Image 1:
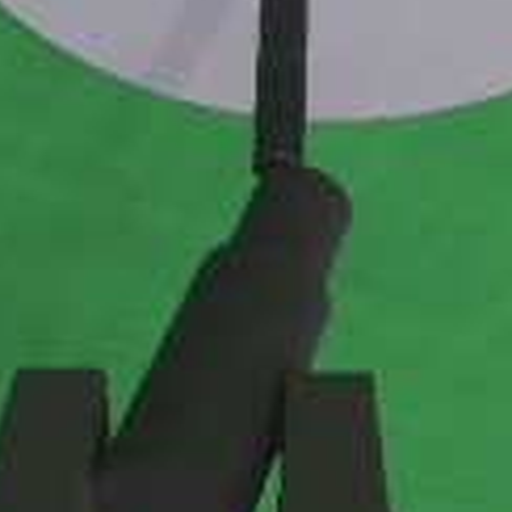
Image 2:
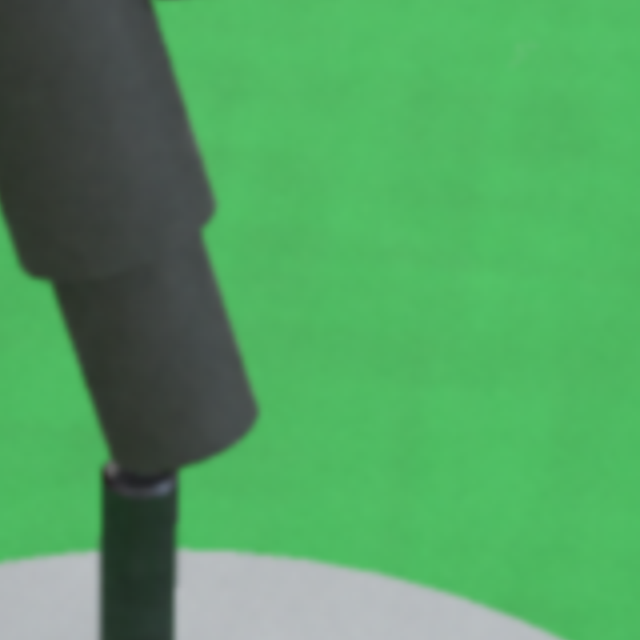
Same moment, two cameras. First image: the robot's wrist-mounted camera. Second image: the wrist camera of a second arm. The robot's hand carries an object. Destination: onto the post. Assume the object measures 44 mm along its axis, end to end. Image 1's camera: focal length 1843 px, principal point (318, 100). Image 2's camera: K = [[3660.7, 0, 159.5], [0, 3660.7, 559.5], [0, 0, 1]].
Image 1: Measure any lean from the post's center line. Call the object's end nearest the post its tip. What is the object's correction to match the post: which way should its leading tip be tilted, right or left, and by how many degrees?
Left, 14 degrees
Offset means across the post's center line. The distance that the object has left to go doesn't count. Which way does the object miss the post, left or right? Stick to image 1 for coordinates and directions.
right
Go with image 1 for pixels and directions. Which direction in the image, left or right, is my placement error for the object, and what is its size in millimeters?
Right, 3 mm
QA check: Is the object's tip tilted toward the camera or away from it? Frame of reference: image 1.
The tip is tilted 16° away from the camera.
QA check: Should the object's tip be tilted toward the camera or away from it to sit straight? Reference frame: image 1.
The tip should be tilted 16° toward the camera.
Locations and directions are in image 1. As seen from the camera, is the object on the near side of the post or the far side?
far
